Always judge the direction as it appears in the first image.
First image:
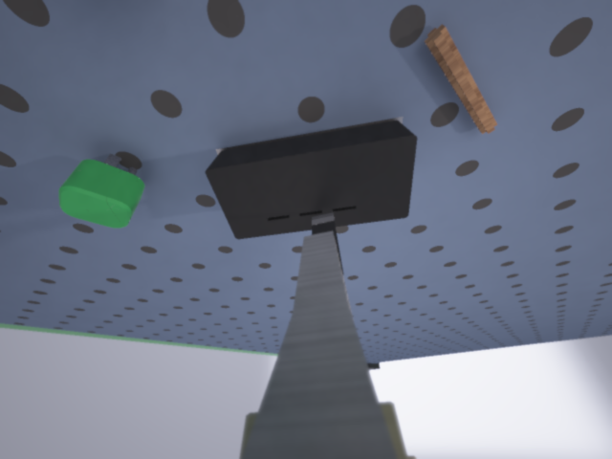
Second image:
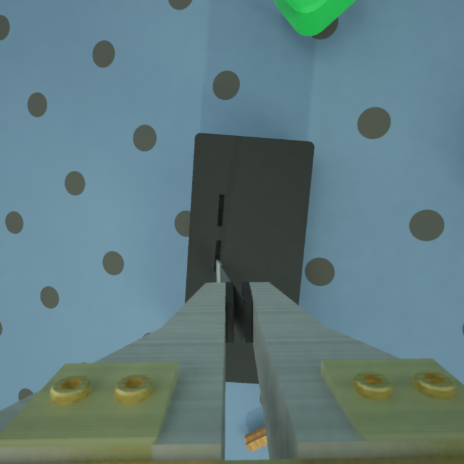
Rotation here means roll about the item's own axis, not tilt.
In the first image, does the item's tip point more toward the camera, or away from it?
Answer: Away
